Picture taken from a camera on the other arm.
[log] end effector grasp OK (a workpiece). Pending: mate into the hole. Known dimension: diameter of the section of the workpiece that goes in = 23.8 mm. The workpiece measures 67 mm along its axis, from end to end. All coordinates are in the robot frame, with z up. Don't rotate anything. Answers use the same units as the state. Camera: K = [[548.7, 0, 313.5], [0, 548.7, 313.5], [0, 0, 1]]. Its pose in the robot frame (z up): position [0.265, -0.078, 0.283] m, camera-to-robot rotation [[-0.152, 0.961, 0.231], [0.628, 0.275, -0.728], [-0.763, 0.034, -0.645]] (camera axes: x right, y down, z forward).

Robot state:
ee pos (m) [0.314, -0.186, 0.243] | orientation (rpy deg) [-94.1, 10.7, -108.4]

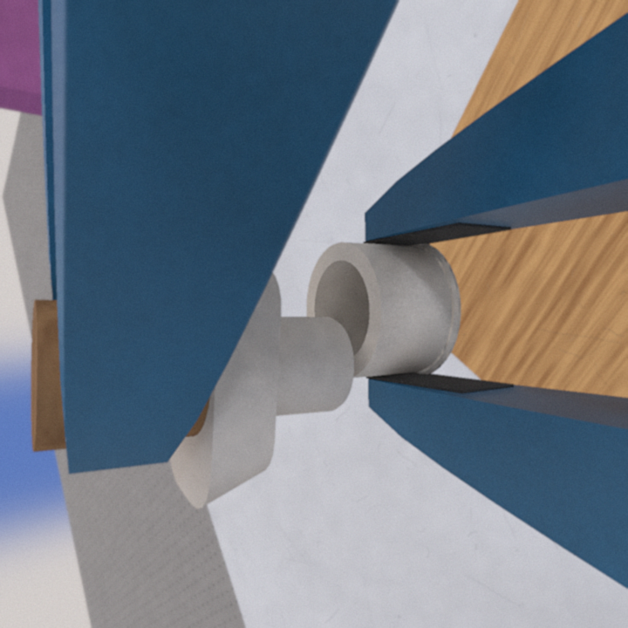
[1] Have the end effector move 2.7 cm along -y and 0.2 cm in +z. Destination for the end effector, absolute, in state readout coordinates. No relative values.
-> [0.314, -0.213, 0.245]
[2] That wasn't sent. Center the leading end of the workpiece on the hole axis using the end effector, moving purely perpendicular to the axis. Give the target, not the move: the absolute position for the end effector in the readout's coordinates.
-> [0.301, -0.189, 0.243]
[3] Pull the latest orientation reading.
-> [-94.1, 10.7, -108.4]
